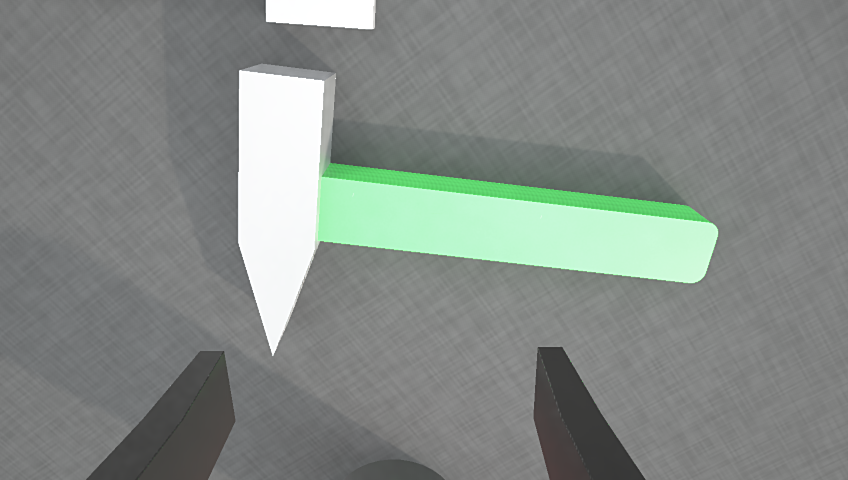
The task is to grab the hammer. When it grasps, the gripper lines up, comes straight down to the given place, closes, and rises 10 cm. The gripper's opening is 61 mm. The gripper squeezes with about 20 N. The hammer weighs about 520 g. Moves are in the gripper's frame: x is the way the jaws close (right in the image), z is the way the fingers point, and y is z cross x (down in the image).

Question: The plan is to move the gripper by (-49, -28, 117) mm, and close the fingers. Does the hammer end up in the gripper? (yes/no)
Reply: yes

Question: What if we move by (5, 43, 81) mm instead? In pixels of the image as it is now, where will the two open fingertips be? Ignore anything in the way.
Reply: (333, 352) and (503, 350)

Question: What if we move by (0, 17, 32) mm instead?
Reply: (277, 368) and (510, 366)
